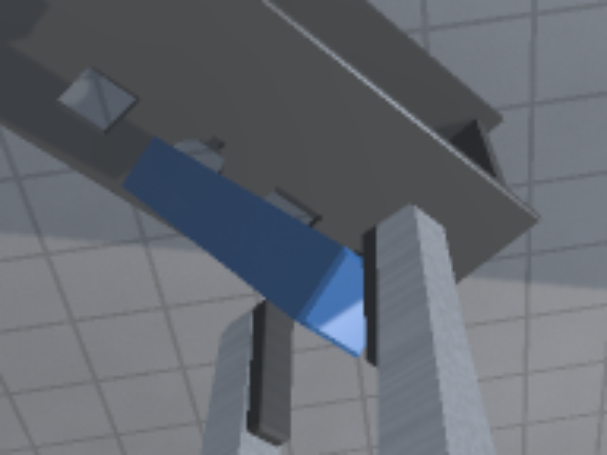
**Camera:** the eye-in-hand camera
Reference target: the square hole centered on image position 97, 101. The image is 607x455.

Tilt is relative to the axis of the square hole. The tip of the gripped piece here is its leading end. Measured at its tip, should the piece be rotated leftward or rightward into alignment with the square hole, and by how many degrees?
Rightward, 17°
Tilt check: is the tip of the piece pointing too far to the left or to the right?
left
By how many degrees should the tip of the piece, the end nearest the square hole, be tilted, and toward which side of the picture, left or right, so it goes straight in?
17° to the right
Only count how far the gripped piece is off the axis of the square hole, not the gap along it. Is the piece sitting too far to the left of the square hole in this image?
No
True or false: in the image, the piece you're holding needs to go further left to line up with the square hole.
True
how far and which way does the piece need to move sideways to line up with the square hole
11 mm left
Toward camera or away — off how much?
7 mm away from the camera.
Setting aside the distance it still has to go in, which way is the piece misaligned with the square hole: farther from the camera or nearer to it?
Farther
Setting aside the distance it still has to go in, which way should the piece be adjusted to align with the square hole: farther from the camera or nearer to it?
Nearer
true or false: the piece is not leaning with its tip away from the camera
false
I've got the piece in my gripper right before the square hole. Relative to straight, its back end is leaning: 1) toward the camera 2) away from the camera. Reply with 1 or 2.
1
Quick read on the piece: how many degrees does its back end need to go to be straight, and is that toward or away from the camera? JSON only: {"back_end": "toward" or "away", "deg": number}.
{"back_end": "away", "deg": 27}
